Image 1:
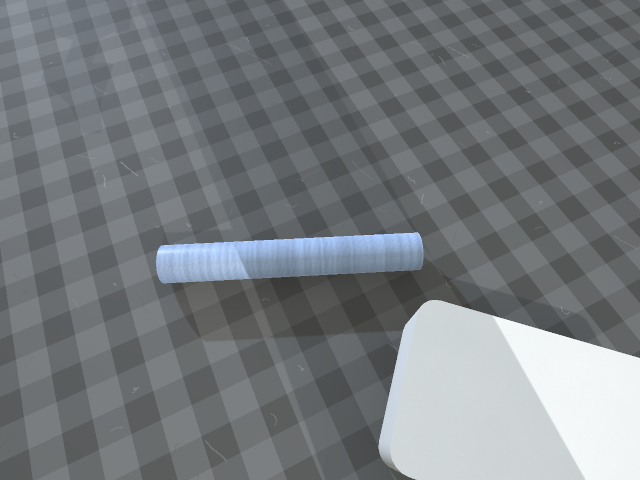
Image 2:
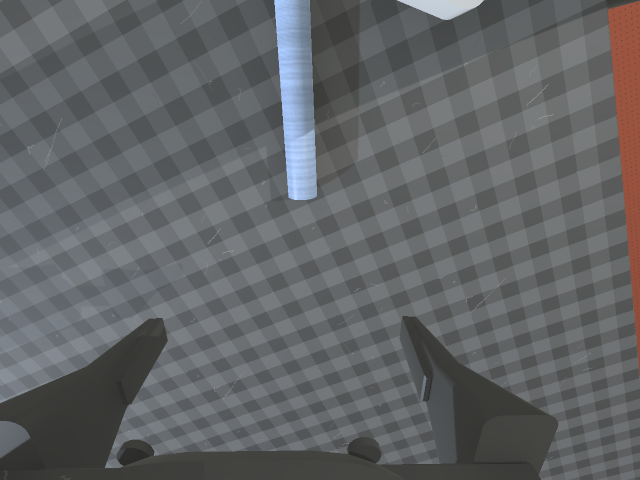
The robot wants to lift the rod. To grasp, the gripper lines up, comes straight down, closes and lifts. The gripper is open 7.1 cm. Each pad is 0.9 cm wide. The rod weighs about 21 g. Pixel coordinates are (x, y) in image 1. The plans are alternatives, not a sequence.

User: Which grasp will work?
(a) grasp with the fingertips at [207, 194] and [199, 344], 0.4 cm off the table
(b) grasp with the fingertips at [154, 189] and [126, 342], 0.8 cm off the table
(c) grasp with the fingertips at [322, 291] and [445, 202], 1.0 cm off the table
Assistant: (a)
